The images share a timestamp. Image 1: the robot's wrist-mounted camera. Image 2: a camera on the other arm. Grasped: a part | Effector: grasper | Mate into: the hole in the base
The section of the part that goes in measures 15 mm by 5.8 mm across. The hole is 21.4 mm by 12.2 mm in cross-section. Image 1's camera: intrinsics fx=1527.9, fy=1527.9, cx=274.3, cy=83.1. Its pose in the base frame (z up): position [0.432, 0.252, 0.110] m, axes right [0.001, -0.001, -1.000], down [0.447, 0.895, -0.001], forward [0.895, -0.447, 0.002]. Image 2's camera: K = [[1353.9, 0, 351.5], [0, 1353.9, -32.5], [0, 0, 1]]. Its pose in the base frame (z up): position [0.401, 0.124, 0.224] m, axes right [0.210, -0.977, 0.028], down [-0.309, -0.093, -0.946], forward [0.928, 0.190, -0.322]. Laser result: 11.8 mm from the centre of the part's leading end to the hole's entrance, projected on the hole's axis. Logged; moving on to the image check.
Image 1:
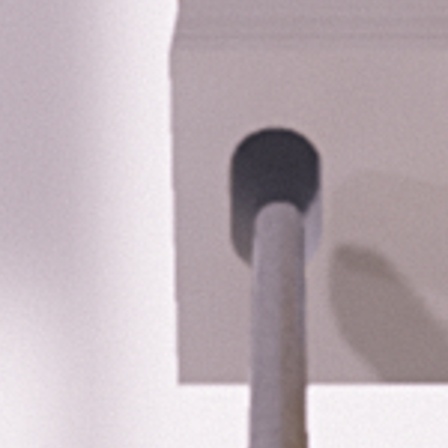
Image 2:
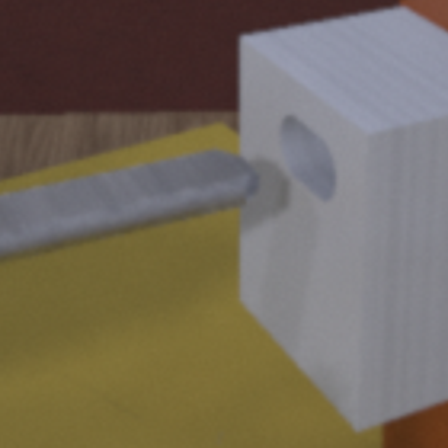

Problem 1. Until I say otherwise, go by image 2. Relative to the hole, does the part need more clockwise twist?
No.
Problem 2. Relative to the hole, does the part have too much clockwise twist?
Yes.
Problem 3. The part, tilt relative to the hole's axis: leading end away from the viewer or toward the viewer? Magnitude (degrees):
toward, 1°
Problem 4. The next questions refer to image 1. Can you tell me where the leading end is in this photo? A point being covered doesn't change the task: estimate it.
(277, 242)
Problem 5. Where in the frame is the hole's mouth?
(275, 201)
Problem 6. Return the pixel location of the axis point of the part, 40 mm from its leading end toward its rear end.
(276, 430)
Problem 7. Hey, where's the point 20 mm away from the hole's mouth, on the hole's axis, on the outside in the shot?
(275, 274)
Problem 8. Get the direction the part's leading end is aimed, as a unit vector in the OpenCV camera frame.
[0.00, -0.37, 0.93]
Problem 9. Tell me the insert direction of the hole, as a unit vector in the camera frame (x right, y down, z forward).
[0.00, -0.36, 0.93]
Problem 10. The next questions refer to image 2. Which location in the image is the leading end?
(248, 172)
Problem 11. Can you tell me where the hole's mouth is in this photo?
(307, 157)
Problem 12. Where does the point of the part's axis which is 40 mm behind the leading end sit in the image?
(29, 222)
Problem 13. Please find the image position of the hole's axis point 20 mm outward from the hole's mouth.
(207, 181)
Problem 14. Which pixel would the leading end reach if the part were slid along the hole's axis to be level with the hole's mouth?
(307, 158)
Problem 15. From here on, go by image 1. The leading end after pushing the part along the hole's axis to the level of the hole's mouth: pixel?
(277, 201)
